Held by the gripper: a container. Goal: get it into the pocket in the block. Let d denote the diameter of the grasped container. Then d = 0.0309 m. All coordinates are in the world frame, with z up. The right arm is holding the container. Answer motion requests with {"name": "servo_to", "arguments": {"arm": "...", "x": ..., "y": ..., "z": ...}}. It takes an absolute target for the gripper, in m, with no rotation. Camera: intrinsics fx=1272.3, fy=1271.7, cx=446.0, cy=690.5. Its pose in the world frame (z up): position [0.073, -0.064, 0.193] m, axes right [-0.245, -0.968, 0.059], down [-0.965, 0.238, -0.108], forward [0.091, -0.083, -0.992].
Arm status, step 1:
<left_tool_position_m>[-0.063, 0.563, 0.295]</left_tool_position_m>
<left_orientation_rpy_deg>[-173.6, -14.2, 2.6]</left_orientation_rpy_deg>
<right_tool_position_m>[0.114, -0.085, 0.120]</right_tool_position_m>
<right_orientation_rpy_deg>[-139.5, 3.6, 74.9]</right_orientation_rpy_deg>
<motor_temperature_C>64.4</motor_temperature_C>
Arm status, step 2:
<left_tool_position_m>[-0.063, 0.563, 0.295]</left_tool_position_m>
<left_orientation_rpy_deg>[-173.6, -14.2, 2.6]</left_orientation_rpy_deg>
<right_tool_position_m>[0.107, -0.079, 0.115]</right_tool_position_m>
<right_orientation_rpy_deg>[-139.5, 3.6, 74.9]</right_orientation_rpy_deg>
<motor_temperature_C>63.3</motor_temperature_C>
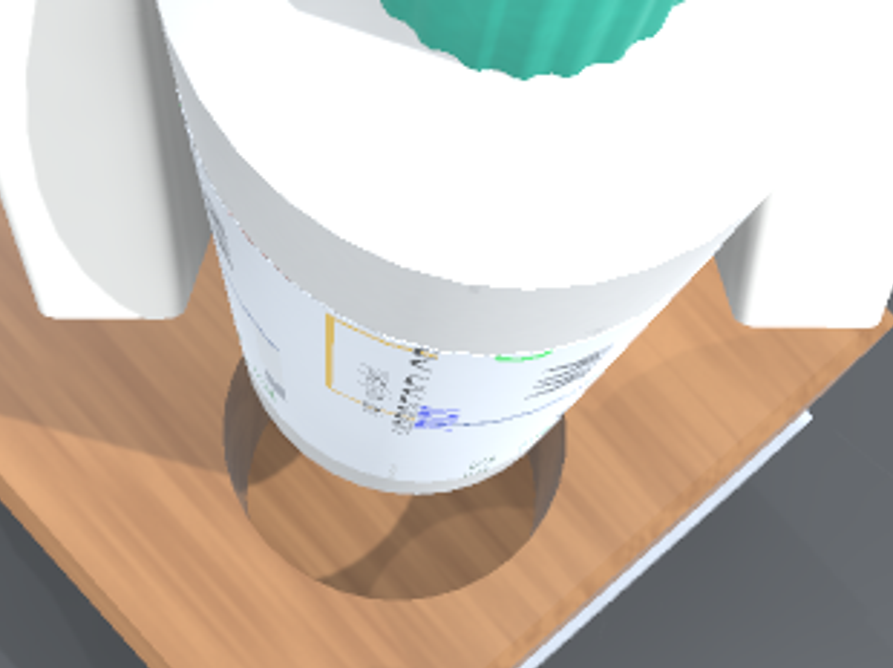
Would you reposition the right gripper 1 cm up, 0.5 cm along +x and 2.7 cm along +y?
{"name": "servo_to", "arguments": {"arm": "right", "x": 0.112, "y": -0.052, "z": 0.125}}
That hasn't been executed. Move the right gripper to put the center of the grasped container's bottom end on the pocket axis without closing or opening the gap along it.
{"name": "servo_to", "arguments": {"arm": "right", "x": 0.103, "y": -0.077, "z": 0.115}}
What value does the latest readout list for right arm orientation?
[-139.5, 3.6, 74.9]
